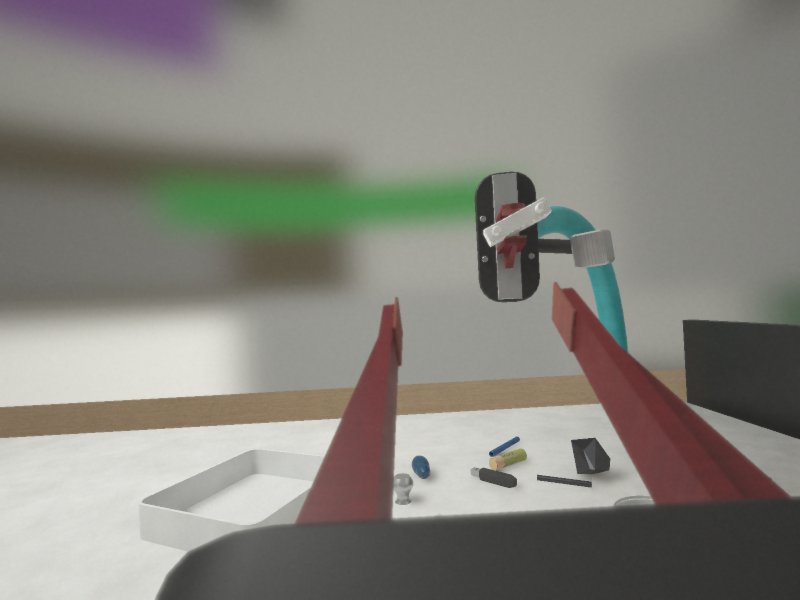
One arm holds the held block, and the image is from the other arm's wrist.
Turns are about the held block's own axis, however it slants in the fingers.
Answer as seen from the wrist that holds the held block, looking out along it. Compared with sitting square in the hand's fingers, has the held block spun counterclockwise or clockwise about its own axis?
Clockwise

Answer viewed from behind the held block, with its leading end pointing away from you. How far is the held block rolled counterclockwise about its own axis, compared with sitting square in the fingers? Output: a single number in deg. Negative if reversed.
-24.6
